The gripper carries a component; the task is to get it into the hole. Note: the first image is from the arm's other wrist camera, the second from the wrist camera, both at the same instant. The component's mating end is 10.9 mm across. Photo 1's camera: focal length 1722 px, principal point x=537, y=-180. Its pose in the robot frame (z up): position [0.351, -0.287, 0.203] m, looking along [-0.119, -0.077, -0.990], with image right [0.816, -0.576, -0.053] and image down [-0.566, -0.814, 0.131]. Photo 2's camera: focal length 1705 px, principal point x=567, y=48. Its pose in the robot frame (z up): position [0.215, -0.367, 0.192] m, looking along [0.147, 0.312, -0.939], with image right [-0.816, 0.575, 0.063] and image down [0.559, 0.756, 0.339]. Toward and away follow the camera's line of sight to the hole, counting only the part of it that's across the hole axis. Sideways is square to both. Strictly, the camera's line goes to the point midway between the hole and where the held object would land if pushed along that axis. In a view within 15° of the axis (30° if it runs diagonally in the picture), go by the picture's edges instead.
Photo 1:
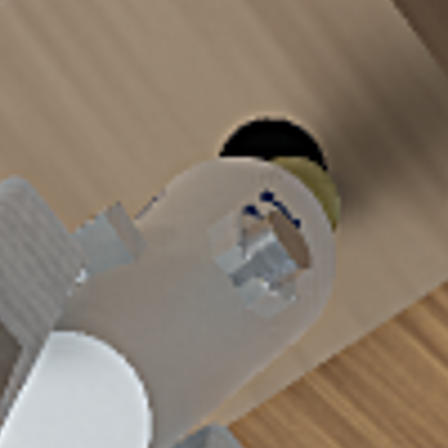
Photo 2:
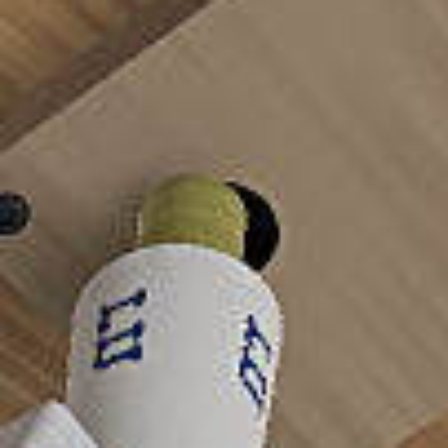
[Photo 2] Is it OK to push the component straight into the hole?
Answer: No. Swing the component's tail end 5° to the left and 5° toward the viewer, pivoting on its tip. Move the component 3.5 mm to the right and 2.1 mm away from the viewer. Then guide it straight in.
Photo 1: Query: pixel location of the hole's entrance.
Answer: x=272, y=170
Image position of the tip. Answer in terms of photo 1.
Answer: x=292, y=205
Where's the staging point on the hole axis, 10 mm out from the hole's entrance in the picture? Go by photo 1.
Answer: x=252, y=202
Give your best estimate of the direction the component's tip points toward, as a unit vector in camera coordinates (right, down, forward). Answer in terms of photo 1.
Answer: [0.11, -0.02, 0.99]
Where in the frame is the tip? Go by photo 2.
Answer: x=193, y=215
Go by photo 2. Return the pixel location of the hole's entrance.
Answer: x=223, y=232
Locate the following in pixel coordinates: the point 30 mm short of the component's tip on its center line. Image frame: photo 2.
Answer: x=170, y=391
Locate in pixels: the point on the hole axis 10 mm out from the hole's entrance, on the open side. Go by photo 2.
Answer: x=211, y=275
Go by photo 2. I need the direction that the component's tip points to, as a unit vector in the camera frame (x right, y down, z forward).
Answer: [-0.12, -0.44, 0.89]
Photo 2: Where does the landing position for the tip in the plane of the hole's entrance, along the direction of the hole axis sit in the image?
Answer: x=196, y=207
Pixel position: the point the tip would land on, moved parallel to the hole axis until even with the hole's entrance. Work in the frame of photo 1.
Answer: x=296, y=198
